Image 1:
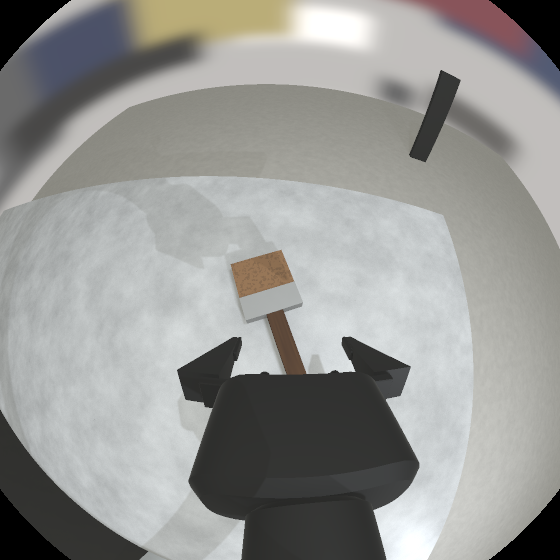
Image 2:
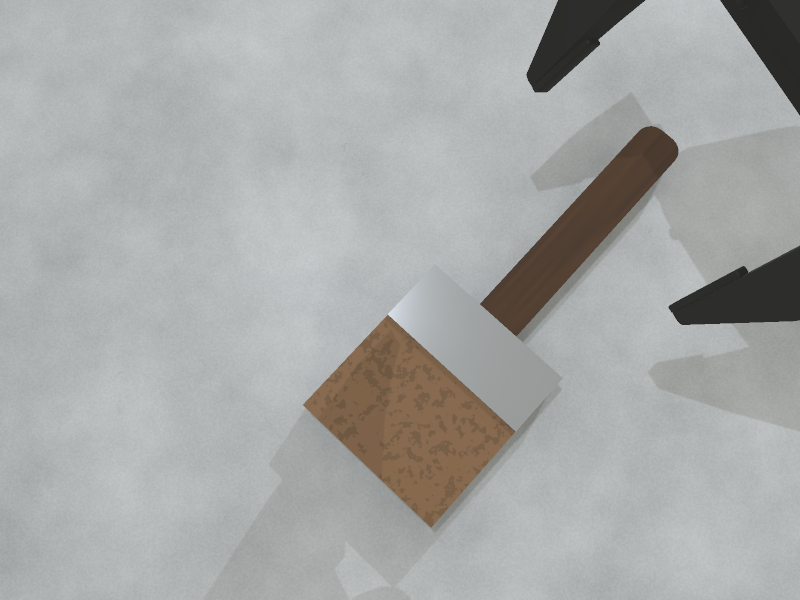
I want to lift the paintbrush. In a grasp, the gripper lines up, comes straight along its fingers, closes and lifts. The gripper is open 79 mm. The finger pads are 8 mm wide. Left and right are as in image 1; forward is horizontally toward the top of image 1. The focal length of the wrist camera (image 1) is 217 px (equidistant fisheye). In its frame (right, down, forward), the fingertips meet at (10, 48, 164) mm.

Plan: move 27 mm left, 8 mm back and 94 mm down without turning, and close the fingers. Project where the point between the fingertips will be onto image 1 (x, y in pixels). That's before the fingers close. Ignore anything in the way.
(265, 362)

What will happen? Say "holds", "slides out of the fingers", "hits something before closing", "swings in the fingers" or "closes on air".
hits something before closing

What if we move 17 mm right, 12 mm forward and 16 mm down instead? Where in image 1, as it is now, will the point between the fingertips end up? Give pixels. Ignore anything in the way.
(310, 331)

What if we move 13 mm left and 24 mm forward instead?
(275, 312)
